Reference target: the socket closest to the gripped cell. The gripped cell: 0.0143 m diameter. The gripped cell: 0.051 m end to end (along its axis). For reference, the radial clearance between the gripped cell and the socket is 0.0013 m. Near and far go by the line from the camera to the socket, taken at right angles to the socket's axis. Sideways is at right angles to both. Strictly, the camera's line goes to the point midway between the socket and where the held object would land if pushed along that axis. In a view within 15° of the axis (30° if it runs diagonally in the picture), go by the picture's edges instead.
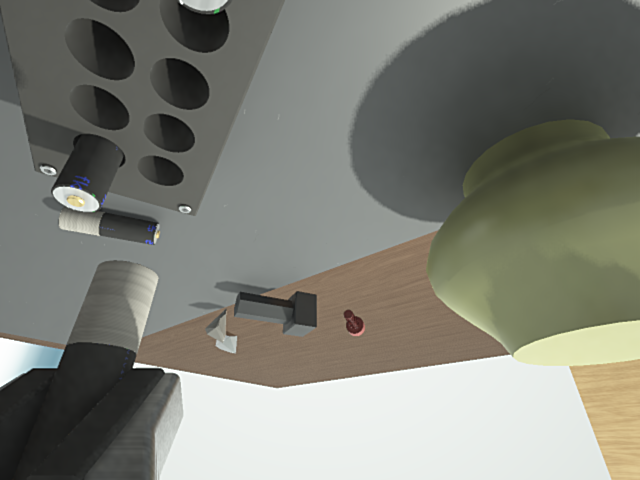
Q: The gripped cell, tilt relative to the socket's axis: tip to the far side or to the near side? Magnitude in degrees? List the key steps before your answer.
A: If it were straight, the gripped cell would be seen about 67° from end-on
It's seen about 67° from end-on
Its rear end leans 67 - 67 = 0°
Answer: 0°
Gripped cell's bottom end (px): (129, 272)
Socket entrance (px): (169, 134)
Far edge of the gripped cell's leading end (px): (125, 282)
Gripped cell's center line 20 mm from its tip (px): (102, 350)
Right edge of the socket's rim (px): (194, 144)
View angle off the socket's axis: 45°
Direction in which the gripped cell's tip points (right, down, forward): [0.00, -0.85, 0.53]
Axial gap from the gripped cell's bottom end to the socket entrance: 52.8 mm
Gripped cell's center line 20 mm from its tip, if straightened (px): (102, 350)
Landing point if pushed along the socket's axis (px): (175, 134)
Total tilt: 0°
